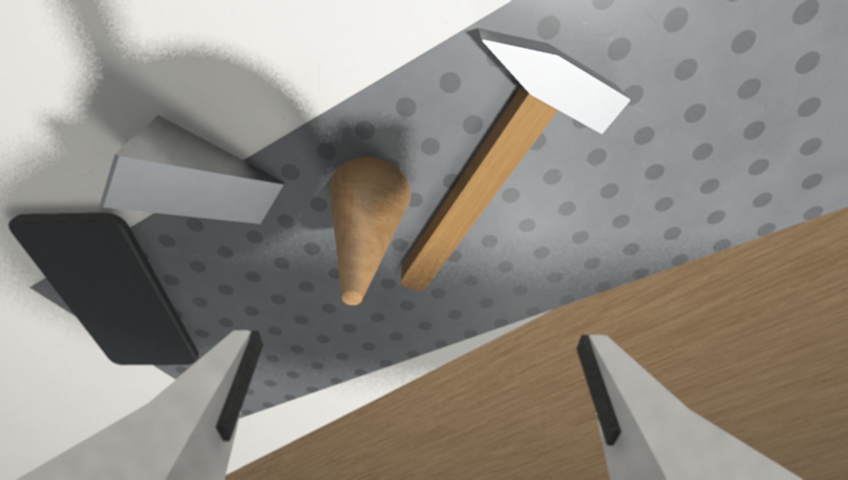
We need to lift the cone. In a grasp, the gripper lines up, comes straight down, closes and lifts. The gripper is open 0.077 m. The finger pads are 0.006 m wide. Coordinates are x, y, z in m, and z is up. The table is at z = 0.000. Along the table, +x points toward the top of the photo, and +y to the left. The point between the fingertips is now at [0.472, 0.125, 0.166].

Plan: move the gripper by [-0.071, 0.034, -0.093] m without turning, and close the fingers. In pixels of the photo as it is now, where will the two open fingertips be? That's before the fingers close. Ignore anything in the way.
[279, 279] and [432, 280]

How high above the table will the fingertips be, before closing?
0.073 m

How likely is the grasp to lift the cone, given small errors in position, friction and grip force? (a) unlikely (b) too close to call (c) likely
b

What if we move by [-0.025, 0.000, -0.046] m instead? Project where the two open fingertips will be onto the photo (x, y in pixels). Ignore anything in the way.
[314, 279] and [529, 282]

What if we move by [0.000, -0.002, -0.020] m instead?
[290, 280] and [568, 284]

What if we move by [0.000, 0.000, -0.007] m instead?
[269, 315] and [571, 319]

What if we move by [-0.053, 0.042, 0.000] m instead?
[167, 443] and [409, 446]

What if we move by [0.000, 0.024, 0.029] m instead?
[94, 458] and [494, 462]

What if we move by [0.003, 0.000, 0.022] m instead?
[226, 415] and [610, 419]
